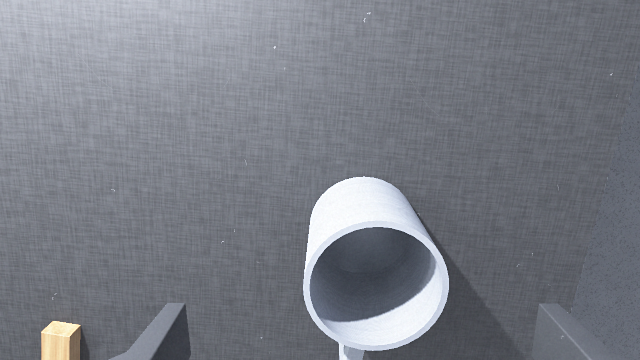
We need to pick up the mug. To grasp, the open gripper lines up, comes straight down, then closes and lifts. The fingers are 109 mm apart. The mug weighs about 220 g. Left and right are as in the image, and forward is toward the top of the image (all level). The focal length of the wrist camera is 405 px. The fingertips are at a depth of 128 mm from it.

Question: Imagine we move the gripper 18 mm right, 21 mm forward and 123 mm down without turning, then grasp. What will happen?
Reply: The fingers miss it, and close on air.

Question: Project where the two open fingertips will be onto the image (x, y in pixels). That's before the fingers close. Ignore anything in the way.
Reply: [283, 171] and [467, 170]

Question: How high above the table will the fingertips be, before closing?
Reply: 51 mm
